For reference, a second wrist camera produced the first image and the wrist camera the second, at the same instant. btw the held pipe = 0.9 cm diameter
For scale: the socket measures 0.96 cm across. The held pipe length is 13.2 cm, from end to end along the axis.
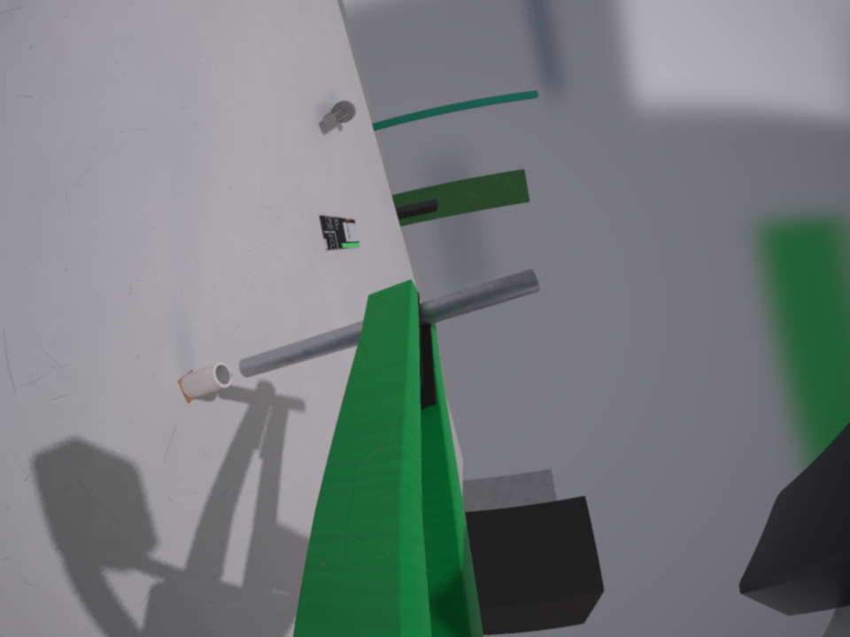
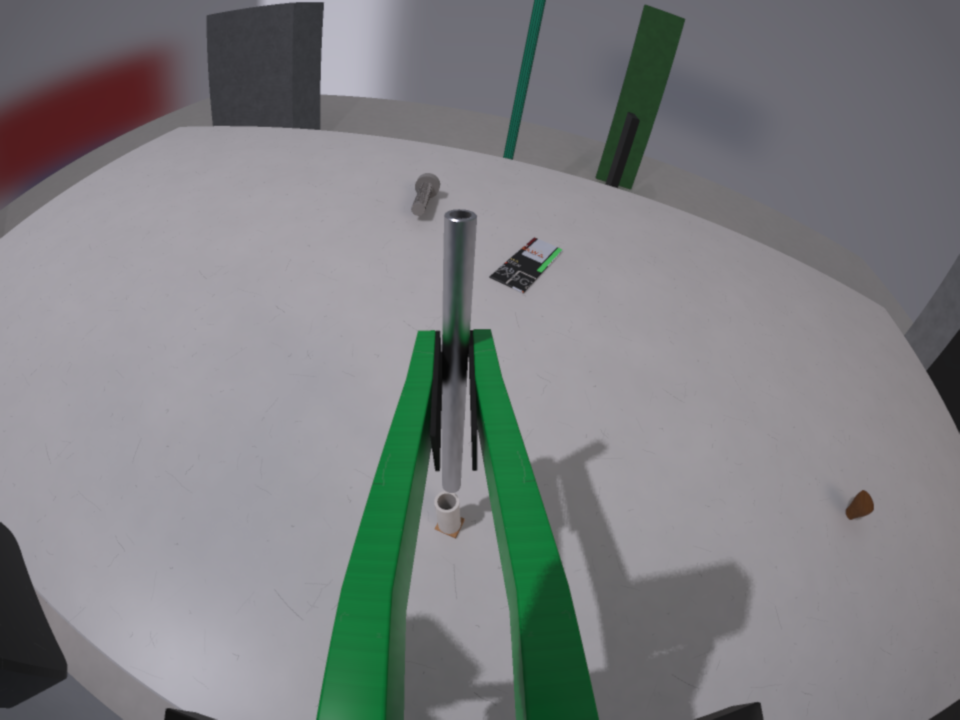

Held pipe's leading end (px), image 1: [245, 368]
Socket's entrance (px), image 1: [223, 374]
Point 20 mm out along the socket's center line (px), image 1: [251, 364]
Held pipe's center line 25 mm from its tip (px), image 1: [287, 355]
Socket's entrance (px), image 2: [446, 501]
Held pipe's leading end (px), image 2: [451, 485]
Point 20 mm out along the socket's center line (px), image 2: [444, 481]
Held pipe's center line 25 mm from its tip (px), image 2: [452, 455]
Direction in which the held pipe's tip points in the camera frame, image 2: [-0.05, 0.76, 0.65]
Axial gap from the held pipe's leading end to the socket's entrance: 12 mm
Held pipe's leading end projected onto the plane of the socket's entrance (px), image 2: [452, 496]
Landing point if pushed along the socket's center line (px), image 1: [228, 373]
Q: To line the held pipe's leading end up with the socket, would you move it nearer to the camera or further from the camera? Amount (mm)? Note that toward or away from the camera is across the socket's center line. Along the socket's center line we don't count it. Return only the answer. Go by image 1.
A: 4 mm nearer
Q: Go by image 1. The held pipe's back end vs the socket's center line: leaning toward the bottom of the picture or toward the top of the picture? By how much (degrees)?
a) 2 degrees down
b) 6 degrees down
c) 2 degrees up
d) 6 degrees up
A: a
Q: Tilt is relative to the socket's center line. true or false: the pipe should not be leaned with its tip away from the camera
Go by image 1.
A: false
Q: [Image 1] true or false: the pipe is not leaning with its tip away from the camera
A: true
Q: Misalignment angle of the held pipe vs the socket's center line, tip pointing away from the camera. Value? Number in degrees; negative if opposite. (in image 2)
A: -1
